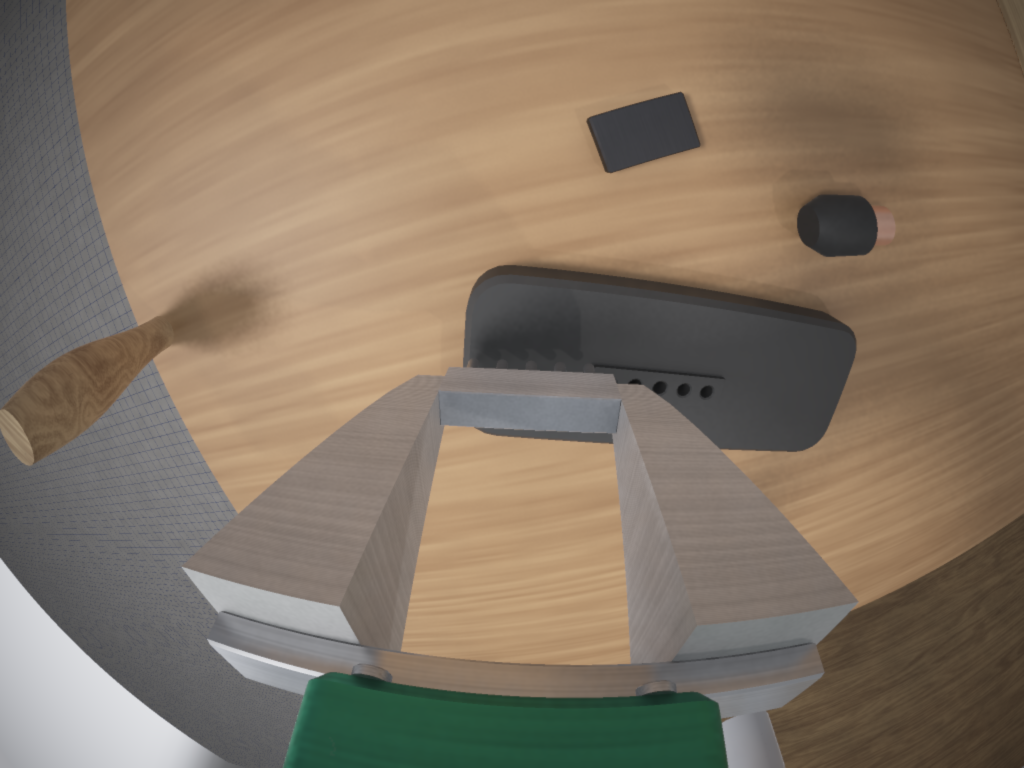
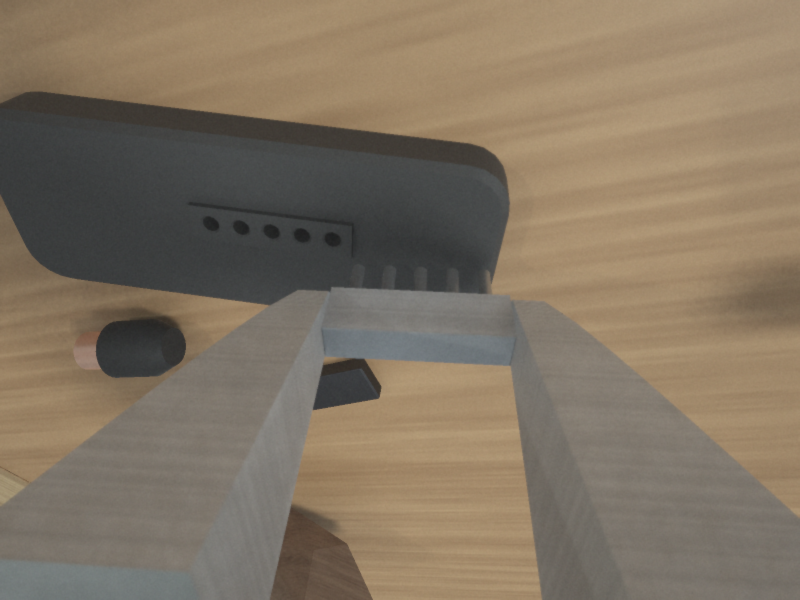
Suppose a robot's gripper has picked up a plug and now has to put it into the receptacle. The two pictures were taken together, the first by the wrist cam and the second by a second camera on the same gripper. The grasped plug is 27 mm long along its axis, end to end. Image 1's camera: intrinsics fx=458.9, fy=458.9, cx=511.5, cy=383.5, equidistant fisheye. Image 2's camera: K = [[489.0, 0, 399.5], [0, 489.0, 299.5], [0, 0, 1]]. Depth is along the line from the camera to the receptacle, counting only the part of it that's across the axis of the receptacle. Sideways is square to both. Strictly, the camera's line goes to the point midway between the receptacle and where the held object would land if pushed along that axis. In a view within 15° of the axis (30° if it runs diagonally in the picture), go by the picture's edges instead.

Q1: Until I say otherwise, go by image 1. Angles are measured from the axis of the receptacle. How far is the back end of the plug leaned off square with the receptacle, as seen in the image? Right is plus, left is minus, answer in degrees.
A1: -2°

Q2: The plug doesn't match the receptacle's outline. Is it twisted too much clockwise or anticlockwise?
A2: anticlockwise

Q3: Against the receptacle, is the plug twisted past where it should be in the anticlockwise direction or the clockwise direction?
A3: anticlockwise

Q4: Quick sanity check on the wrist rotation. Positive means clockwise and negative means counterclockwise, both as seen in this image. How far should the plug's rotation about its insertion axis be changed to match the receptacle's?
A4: 4°

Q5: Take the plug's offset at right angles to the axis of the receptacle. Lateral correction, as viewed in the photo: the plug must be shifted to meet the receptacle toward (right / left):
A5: Right

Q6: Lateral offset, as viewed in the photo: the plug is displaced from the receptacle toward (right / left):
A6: Left

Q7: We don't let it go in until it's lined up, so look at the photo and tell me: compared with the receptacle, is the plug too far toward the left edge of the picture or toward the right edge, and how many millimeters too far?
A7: Toward the left edge, 32 mm

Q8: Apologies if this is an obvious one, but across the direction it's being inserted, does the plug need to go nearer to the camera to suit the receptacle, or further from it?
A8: further

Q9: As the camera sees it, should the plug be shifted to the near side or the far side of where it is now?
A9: the far side

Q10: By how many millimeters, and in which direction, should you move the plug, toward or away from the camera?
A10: 23 mm away from the camera

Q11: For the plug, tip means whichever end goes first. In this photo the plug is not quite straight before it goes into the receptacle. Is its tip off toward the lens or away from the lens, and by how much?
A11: Away from the lens, 2°

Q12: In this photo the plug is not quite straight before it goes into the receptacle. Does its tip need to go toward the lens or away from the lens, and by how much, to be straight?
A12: Toward the lens, 2°

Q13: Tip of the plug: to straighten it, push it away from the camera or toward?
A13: Toward
